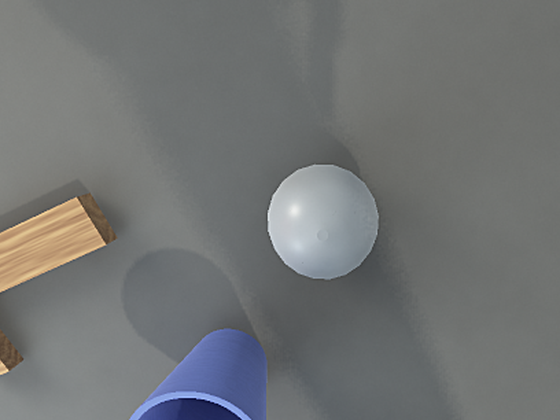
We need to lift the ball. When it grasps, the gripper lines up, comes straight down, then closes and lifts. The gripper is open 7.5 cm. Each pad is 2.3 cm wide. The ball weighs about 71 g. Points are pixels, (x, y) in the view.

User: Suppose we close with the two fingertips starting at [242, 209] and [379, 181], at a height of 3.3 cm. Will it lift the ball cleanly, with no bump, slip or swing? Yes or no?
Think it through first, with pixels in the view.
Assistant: Way in: clear.
The fingers overlap it by 2.7 cm from their tips.
Width at the pads: 5.9 cm
Once gripped, the pads press on it about 15° from head-on.
Weight: about 71 g
Center of mass: [323, 223], 1.6 cm horizontally from the middle of where it's gripped
The pads can hold that.
Answer: Yes
